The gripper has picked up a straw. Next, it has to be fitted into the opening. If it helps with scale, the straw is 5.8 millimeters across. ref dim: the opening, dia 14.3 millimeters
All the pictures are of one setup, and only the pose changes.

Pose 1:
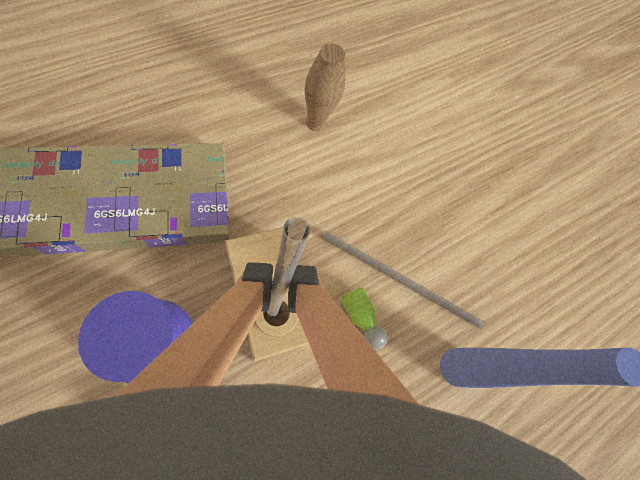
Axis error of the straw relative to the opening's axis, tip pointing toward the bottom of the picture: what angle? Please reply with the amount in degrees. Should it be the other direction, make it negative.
0
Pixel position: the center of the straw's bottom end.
(272, 310)
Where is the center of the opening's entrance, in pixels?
(276, 312)
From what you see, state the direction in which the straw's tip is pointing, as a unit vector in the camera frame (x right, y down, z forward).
[-0.15, 0.33, 0.93]

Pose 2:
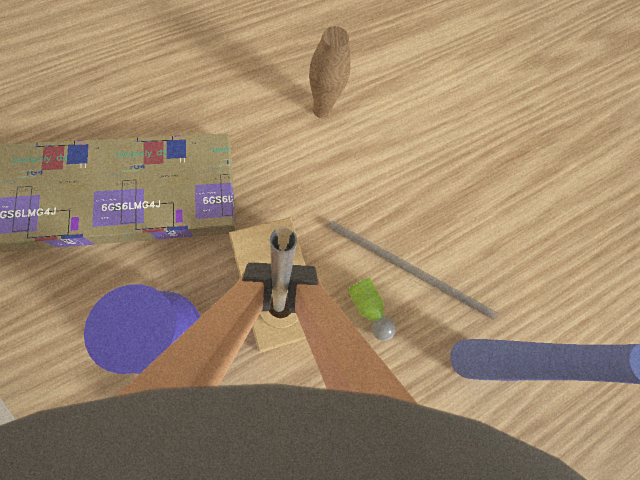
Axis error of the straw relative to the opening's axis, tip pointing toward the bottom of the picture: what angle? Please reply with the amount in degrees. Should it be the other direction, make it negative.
0
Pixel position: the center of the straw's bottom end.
(279, 306)
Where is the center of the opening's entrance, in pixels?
(280, 304)
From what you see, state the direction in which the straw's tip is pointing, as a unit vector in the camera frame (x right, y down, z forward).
[-0.11, 0.29, 0.95]

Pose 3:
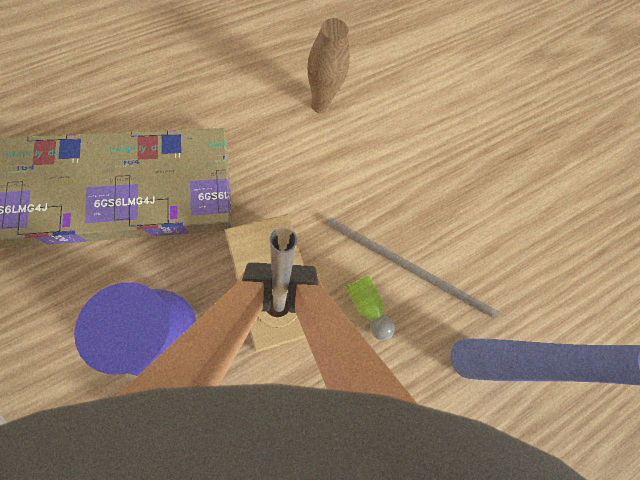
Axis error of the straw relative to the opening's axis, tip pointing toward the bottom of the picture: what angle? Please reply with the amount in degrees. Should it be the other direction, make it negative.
0
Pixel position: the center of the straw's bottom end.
(279, 306)
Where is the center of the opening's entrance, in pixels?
(277, 303)
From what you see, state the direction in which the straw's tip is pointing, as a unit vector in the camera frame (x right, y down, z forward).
[-0.11, 0.29, 0.95]

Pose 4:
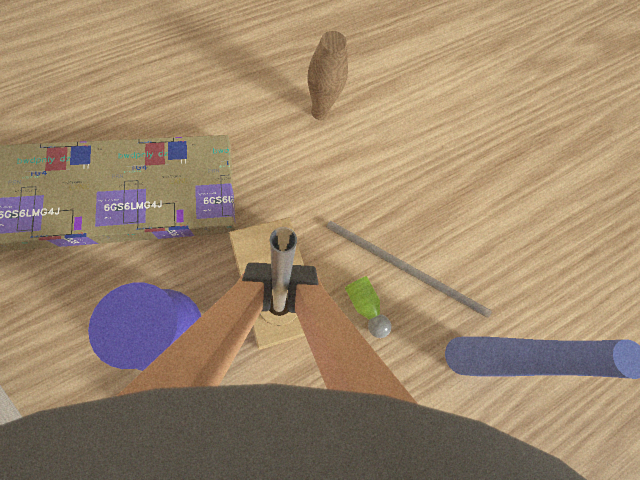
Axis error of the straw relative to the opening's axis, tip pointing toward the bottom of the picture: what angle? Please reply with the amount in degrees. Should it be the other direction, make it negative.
0
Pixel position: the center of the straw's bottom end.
(279, 306)
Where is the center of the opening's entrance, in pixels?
(279, 302)
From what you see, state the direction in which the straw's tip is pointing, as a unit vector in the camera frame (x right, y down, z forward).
[-0.11, 0.29, 0.95]

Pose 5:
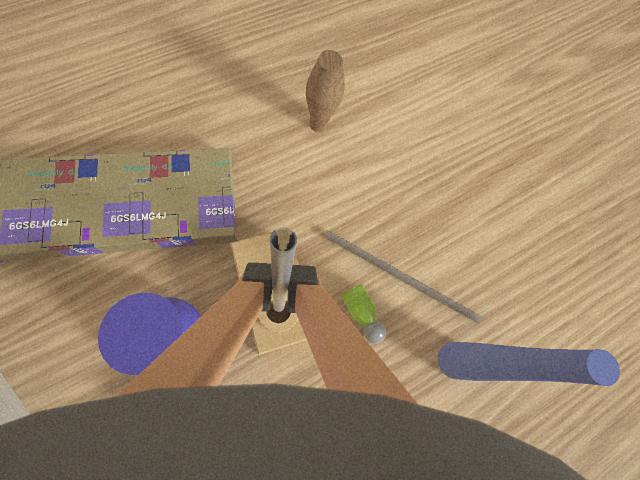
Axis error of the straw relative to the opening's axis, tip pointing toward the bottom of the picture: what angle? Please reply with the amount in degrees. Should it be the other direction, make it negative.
0
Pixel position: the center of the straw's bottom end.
(279, 306)
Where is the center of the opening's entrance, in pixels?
(278, 310)
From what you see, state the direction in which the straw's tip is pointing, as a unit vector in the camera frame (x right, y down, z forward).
[-0.11, 0.29, 0.95]

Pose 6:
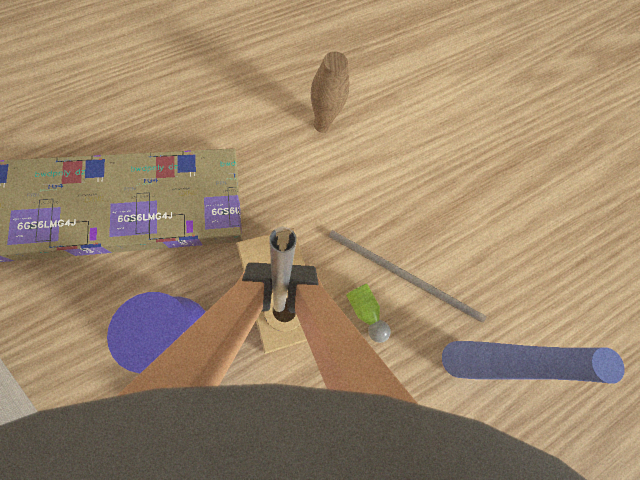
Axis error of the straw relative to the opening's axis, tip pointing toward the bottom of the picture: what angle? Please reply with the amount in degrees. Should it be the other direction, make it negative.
0
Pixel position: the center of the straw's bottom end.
(279, 306)
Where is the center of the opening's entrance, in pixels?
(284, 309)
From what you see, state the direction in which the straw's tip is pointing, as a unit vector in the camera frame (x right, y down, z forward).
[-0.10, 0.29, 0.95]

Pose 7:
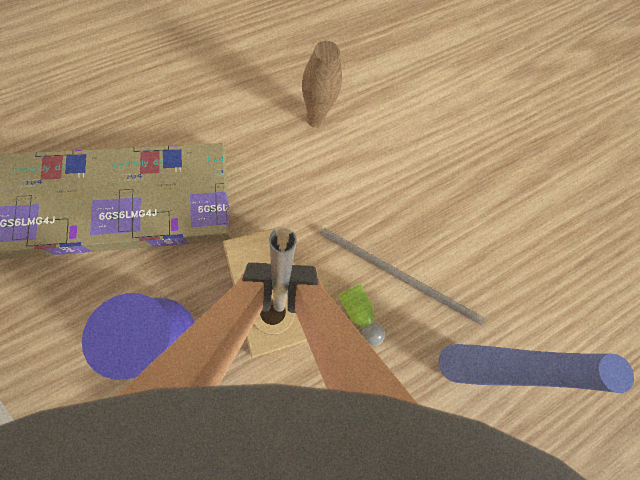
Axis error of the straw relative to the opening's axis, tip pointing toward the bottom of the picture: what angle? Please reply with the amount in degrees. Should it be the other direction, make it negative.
0
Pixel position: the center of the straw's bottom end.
(279, 306)
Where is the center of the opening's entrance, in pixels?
(272, 311)
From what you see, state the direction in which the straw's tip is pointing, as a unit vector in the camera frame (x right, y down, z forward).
[-0.10, 0.29, 0.95]

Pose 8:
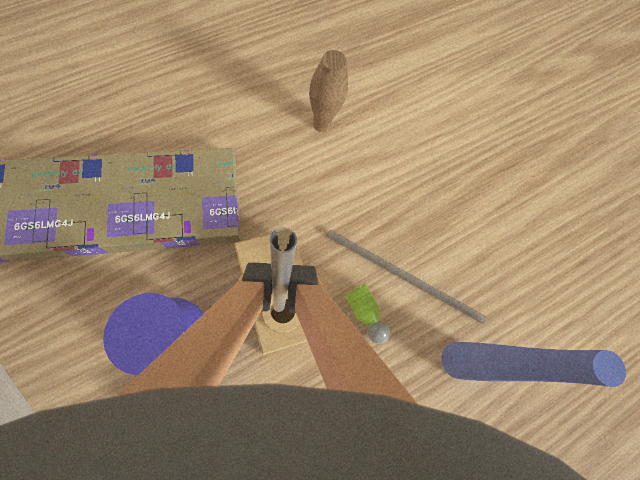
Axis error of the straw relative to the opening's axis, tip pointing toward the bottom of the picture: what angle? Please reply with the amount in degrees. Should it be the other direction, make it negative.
0
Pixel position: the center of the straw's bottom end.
(279, 306)
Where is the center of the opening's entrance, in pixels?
(282, 310)
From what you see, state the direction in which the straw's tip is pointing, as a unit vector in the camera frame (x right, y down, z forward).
[-0.11, 0.29, 0.95]
